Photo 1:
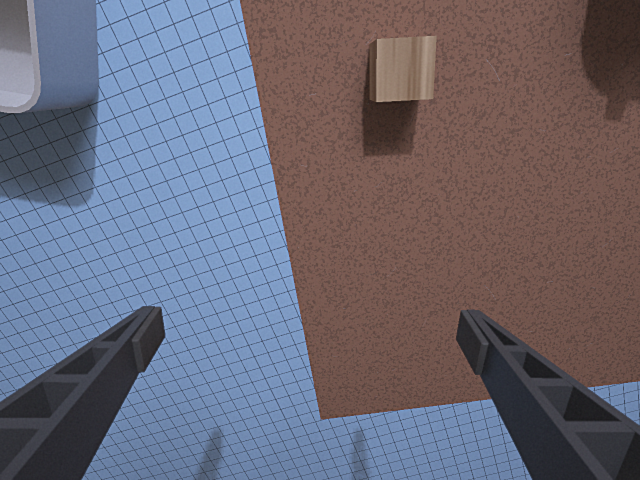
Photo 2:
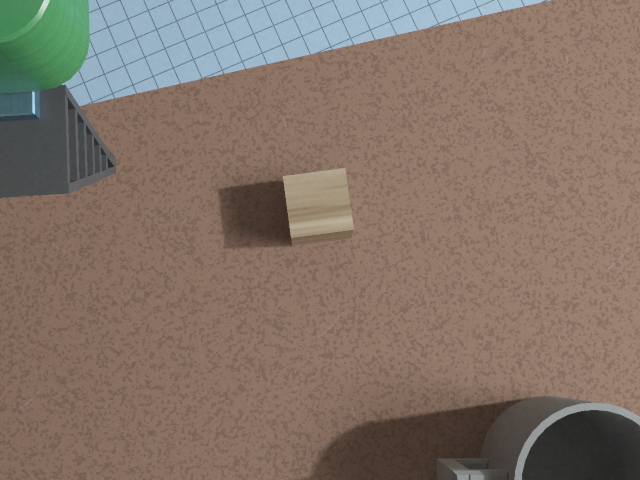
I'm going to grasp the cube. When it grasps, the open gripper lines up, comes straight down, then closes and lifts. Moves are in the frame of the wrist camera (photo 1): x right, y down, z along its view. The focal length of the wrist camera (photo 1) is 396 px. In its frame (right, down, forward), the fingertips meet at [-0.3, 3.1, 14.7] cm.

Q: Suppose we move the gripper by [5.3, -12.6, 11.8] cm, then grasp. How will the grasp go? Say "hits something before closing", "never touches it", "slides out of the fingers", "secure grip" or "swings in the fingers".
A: secure grip

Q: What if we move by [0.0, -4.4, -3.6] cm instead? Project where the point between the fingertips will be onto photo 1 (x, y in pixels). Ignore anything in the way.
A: [309, 192]

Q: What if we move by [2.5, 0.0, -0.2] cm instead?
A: [380, 323]

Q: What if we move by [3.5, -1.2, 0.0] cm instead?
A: [406, 291]

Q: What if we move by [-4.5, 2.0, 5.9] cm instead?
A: [227, 337]

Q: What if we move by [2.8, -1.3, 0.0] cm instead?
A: [387, 289]

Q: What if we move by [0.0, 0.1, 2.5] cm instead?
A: [313, 314]

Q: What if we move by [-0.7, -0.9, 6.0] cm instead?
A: [301, 282]

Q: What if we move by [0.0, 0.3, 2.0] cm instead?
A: [312, 320]
